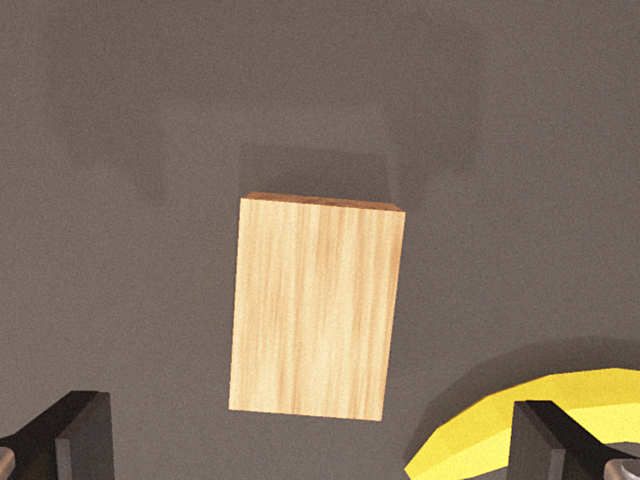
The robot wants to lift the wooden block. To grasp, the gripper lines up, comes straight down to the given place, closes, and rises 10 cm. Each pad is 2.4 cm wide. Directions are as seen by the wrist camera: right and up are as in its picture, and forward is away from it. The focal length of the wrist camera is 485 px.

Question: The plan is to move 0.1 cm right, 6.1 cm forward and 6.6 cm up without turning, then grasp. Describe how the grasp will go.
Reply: A finger catches its edge, and pushes it aside.

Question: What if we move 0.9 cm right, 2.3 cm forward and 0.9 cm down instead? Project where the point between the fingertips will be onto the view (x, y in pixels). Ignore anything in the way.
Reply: (352, 448)
